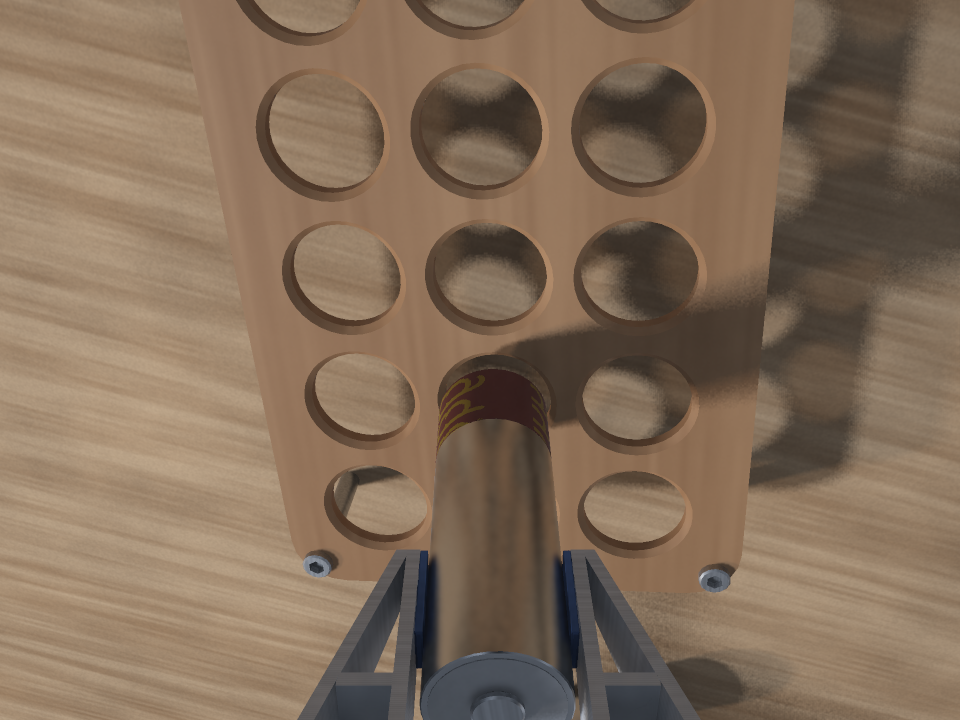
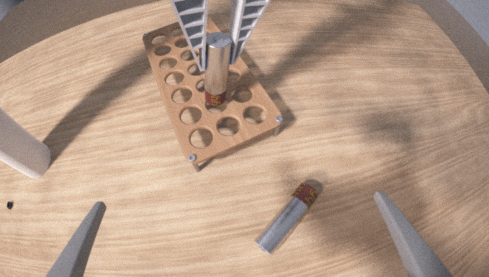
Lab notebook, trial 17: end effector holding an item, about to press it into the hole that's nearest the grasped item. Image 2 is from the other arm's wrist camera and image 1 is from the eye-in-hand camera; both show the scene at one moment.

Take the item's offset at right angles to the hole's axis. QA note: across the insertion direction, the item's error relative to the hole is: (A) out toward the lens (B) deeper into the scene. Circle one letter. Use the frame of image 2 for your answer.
B
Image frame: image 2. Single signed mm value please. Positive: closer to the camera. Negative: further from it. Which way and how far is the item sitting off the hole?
-2.2
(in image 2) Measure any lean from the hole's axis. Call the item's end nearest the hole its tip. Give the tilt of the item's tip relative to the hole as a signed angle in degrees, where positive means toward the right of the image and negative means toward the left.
-7°
